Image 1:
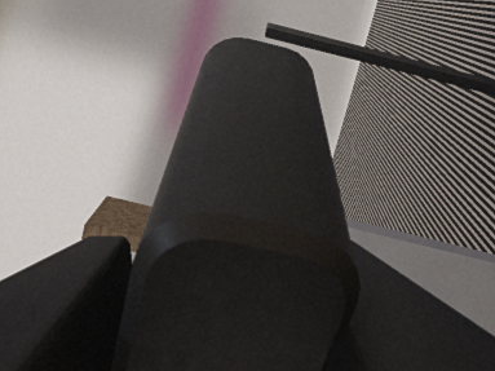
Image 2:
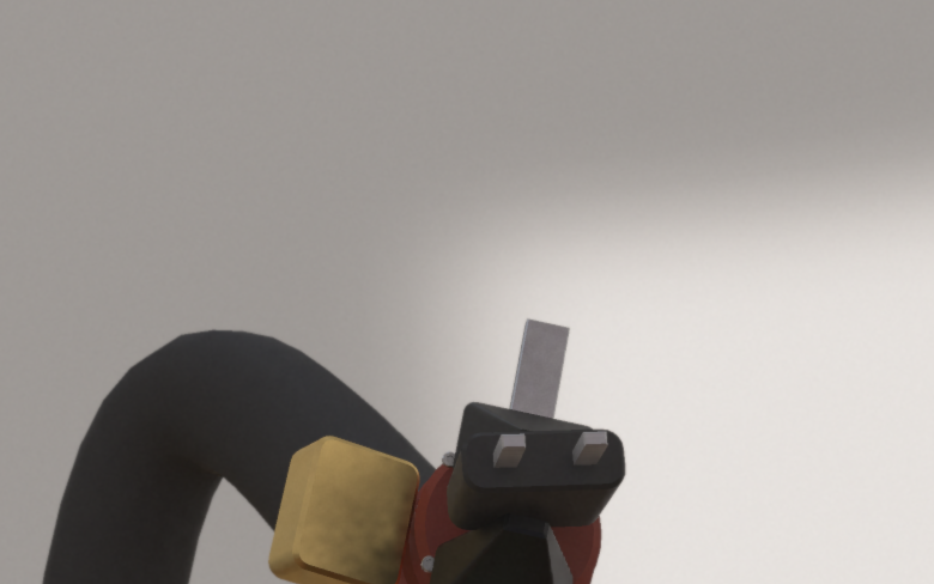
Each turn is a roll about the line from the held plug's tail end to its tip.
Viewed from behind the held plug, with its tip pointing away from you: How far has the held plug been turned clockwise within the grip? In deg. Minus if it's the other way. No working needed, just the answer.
14.5
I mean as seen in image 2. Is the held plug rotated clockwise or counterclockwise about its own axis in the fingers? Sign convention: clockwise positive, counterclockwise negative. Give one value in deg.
-14.5
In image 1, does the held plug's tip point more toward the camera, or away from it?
away
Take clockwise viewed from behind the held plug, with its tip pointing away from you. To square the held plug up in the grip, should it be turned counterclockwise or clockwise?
counterclockwise
